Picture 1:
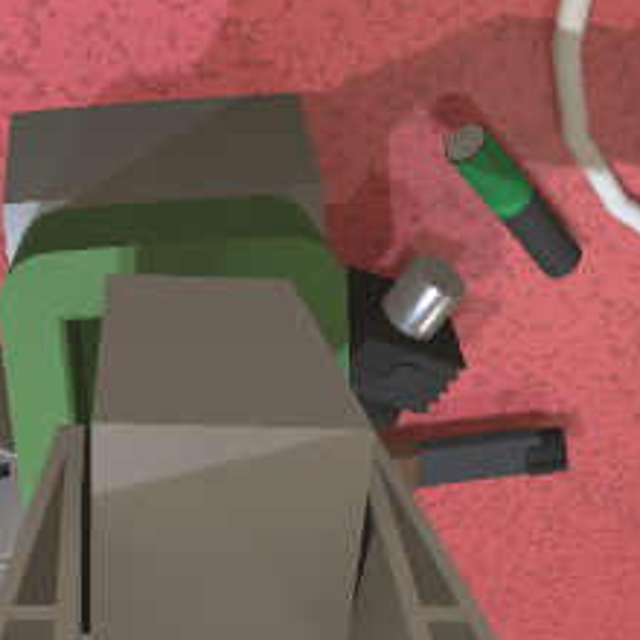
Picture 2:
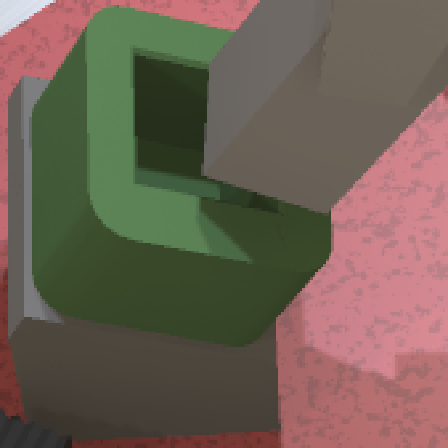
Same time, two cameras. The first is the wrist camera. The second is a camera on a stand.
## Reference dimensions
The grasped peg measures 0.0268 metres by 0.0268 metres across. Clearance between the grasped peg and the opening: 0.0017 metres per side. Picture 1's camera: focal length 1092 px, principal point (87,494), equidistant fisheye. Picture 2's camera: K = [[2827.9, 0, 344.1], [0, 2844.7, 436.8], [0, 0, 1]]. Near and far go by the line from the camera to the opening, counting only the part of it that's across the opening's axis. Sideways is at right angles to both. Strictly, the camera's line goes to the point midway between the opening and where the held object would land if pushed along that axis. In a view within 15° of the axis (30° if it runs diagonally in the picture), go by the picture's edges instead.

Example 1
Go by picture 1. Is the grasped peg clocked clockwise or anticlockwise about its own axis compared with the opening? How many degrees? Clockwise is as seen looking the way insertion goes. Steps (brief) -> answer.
Across its tip, its midline runs from (105,362) to (284,366)
Matched to the opening, that would run from (105,370) to (284,358)
So it's rolled about 5° clockwise
So: clockwise, 5 deg
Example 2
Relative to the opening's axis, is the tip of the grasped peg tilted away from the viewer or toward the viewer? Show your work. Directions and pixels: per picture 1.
Tip at (195,364)
50 mm back along its center line: (219,510)
If it were straight, that would be at (217,525)
The difference has a component of 14.2 px toward the viewer
At about 8.23 px/mm, that's 14.2 / 8.23 = 1.7 mm
Its back end leans asin(1.7 / 50) = 2° that way, so its tip points away from the viewer
So: away
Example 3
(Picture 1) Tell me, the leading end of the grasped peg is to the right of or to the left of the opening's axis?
right
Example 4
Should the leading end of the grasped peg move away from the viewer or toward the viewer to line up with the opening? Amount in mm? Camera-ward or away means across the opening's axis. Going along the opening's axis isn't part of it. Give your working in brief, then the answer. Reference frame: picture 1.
Picture 1: tip at (195,364), opening at (169,405)
Picture 2: tip at (267,138), opening at (208,130)
Let g be the gap along the axis, d the offset away from picture 1's camera, and s the offset to the right in picture 1
s ≈ 4.6 mm
In picture 1 it looks -5.9 mm out along the axis: 0.38 g + 0.92 d - 0.03 s = -5.9
In picture 2 it looks 5.9 mm out along the axis: 0.65 g - 0.43 d - 0.63 s = 5.9
Solving: g = 7.4 mm, d = -9.3 mm
So: away, 9.3 mm
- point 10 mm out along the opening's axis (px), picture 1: (171,430)
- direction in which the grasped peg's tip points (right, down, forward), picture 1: [0.04, -0.42, 0.91]
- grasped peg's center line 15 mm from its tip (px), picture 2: (302,98)
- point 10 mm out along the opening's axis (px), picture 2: (228,103)
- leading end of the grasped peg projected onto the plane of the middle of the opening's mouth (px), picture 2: (252,157)
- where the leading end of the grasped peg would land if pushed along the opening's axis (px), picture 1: (192,347)
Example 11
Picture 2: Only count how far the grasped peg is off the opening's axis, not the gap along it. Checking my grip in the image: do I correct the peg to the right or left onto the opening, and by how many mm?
Left, 10.3 mm
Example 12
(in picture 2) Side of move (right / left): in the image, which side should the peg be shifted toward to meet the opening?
Left
